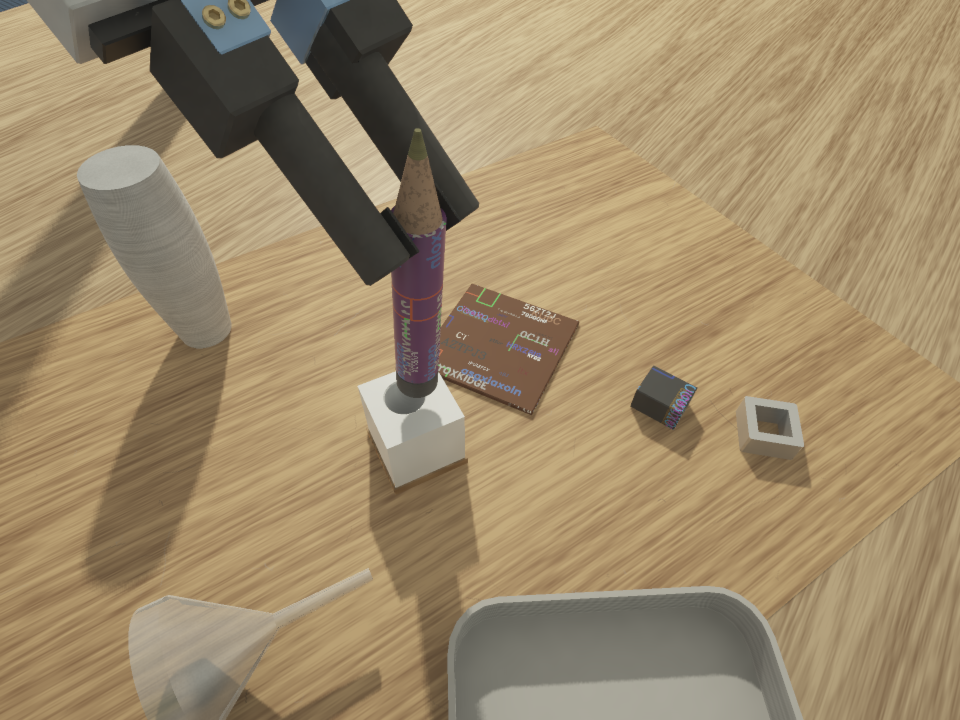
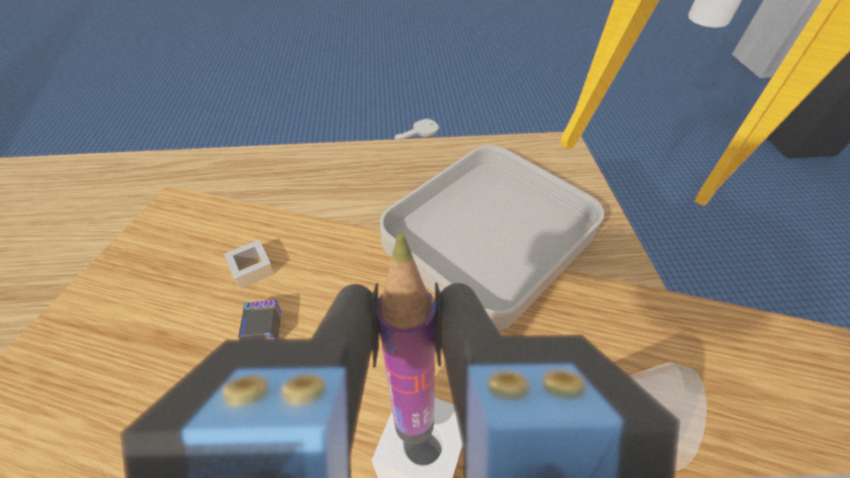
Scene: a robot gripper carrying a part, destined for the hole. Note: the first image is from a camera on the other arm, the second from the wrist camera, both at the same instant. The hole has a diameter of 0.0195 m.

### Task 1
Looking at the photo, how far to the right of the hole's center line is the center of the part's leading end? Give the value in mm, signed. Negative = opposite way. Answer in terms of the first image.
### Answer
7

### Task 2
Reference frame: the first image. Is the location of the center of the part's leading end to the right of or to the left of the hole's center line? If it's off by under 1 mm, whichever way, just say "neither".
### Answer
Right

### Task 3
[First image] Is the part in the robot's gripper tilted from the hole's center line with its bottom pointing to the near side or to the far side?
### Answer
Far side

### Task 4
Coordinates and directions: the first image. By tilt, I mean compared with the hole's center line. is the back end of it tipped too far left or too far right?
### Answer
right

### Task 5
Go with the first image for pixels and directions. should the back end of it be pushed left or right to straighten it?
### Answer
left

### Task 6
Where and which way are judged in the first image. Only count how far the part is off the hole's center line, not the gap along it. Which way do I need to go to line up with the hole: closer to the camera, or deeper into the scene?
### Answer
Deeper into the scene.
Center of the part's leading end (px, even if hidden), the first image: (417, 381)
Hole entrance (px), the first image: (404, 396)
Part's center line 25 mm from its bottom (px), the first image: (417, 348)
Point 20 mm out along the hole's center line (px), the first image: (400, 371)
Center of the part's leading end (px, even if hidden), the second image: (414, 424)
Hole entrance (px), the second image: (423, 443)
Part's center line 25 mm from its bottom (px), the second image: (412, 402)
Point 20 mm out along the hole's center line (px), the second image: (423, 431)
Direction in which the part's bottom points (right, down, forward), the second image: [0.01, 0.71, 0.71]
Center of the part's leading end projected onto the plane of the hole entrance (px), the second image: (414, 431)
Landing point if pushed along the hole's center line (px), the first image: (418, 397)
